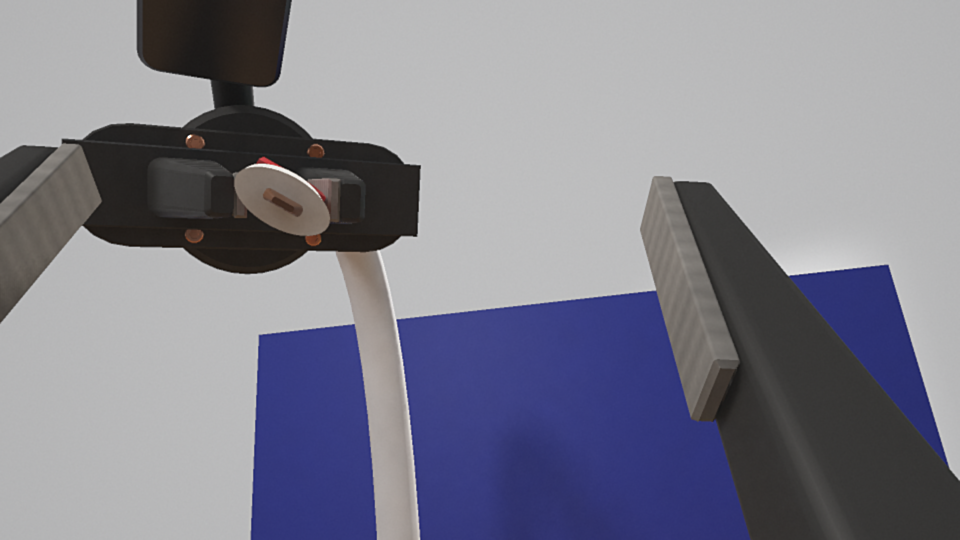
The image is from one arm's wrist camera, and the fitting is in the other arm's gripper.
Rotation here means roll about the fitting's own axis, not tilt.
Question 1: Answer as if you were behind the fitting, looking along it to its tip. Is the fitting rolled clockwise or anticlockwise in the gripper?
Anticlockwise
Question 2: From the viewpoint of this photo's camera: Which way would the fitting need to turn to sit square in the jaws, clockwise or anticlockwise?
Anticlockwise
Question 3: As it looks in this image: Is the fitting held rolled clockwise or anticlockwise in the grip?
Clockwise
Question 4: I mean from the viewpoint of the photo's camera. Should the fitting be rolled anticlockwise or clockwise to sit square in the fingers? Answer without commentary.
Anticlockwise
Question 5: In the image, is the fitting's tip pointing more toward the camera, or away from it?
Toward
